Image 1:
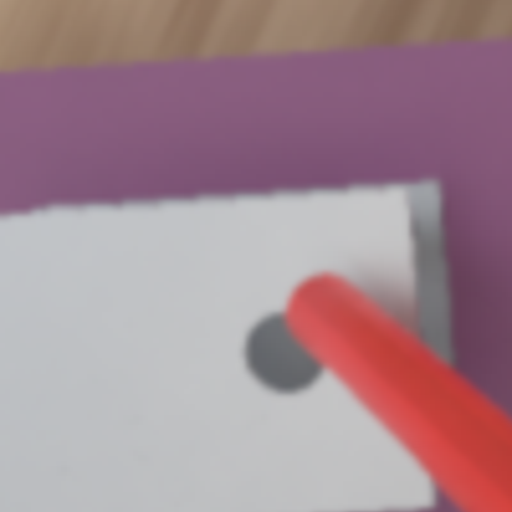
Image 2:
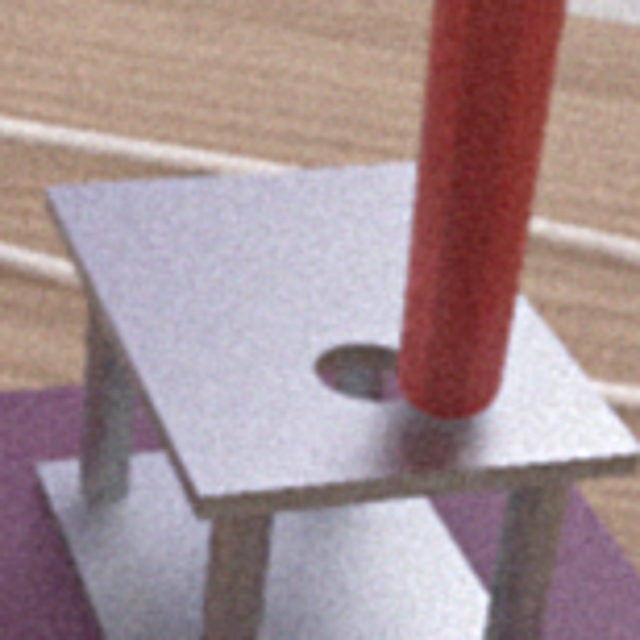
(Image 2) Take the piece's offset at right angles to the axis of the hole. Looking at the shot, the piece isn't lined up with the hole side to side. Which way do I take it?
Left

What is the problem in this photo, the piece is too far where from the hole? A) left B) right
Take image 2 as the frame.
B

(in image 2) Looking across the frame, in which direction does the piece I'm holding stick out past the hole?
To the right.

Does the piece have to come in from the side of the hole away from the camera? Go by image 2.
No

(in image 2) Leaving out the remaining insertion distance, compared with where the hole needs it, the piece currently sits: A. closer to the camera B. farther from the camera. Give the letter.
A

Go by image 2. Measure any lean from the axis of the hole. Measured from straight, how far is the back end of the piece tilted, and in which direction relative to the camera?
27°, toward the camera

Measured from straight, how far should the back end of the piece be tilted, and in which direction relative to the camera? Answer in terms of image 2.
27°, away from the camera

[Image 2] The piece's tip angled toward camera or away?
away
